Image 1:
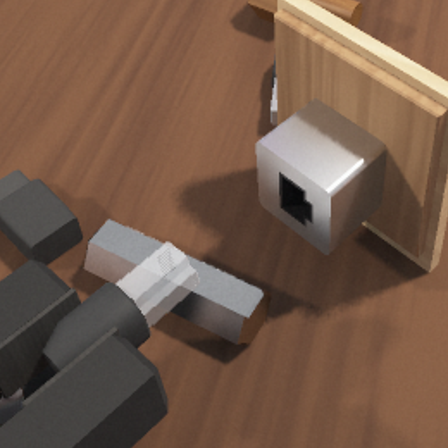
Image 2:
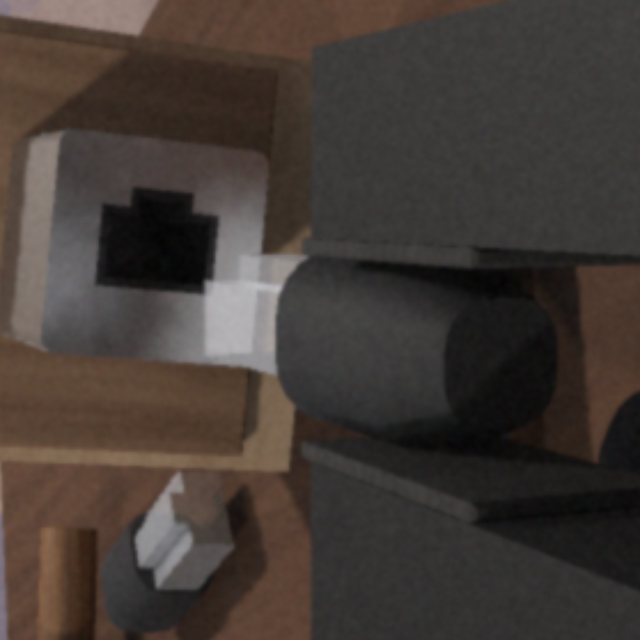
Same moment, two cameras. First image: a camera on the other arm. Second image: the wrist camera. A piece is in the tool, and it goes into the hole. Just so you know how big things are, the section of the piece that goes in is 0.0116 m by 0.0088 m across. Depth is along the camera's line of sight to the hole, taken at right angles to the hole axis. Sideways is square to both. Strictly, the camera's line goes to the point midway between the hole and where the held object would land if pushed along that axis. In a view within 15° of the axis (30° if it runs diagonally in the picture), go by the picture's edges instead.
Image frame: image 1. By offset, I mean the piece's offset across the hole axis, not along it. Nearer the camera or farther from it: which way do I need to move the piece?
Nearer the camera.
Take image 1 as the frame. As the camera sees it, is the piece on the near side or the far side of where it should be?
the far side
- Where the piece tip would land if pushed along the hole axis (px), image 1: [278, 186]
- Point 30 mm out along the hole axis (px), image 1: [200, 277]
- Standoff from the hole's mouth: 30.7 mm
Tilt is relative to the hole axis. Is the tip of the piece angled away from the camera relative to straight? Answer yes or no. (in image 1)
no
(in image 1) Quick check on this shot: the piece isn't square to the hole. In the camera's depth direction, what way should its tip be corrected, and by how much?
Away from the camera, 2.7°
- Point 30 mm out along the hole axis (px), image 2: [274, 260]
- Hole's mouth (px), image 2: [157, 250]
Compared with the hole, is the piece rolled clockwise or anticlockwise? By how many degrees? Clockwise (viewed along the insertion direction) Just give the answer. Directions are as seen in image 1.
Anticlockwise, 5.9 degrees
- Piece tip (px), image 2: [262, 315]
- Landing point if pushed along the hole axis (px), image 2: [145, 293]
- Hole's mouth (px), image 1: [292, 199]
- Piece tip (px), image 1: [183, 263]
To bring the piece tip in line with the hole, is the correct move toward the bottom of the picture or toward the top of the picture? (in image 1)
Down
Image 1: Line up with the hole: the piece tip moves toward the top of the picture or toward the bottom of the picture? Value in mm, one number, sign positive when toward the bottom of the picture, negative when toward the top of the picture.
4.9
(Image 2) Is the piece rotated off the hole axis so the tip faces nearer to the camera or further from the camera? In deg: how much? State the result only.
Nearer, 2.8 degrees
